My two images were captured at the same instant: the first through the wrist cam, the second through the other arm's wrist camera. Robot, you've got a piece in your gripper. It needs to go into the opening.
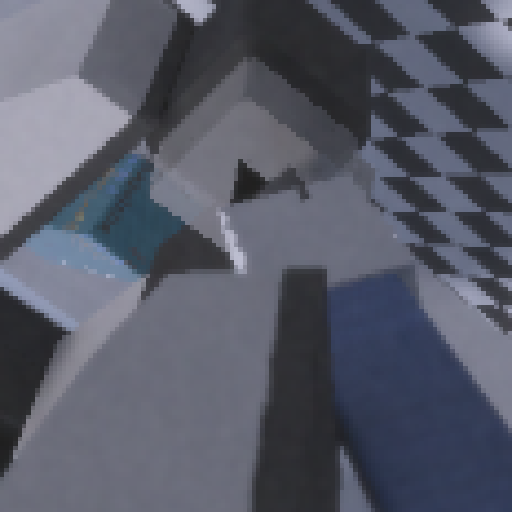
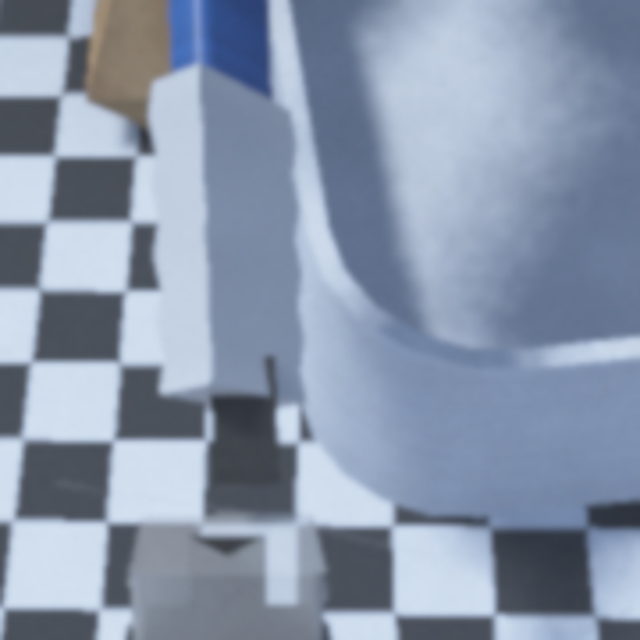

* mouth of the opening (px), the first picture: (251, 188)
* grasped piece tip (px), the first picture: (278, 195)
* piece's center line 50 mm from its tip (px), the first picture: (420, 433)
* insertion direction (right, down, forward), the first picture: [-0.03, -0.59, 0.80]
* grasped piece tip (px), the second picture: (239, 487)
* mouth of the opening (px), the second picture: (227, 542)
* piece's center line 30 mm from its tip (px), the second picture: (223, 83)
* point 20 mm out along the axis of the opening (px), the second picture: (224, 258)
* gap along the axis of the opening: 3.4 mm
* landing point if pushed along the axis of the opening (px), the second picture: (239, 530)
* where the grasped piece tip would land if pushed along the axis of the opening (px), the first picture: (280, 174)
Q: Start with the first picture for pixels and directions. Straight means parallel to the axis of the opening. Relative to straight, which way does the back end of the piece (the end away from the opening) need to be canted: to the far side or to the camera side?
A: Far side
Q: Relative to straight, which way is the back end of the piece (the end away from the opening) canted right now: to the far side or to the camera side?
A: Camera side
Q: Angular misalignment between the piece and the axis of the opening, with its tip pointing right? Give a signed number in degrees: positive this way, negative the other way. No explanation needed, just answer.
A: -11
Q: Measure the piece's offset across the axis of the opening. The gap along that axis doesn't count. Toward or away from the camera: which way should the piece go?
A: Away from the camera
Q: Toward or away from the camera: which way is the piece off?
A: Toward the camera
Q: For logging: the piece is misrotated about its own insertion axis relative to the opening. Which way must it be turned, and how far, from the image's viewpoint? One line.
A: counterclockwise 38 degrees
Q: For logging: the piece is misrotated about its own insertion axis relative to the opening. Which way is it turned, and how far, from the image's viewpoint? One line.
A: clockwise 38 degrees
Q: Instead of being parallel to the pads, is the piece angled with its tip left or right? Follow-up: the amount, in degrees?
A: left, 15 deg
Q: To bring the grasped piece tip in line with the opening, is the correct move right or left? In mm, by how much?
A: left, 2.5 mm
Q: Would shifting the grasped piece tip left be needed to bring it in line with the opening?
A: yes
